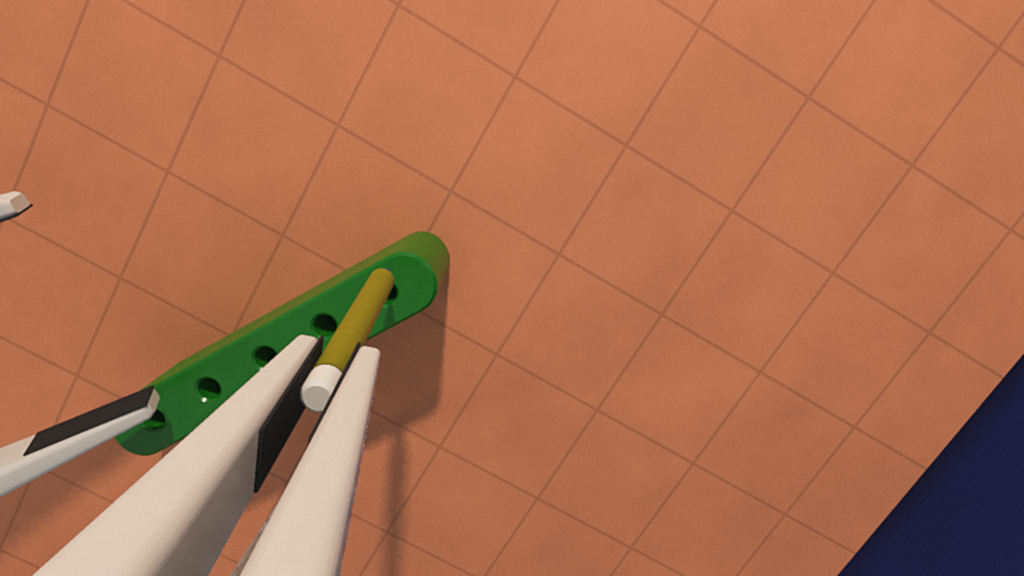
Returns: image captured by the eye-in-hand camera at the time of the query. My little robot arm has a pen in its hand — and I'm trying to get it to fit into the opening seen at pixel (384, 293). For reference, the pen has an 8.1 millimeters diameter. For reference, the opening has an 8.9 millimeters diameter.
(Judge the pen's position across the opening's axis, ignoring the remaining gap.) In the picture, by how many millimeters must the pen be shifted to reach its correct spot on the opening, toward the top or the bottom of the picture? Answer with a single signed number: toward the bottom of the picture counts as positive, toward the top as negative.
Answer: +11 mm
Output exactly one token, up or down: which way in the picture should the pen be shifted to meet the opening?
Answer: down
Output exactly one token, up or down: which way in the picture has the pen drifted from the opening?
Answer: up
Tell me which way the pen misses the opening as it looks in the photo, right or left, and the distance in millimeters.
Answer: Right, 4 millimeters
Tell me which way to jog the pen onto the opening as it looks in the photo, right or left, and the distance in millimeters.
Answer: Left, 4 millimeters
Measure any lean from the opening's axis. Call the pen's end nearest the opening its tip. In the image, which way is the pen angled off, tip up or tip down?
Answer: Tip up
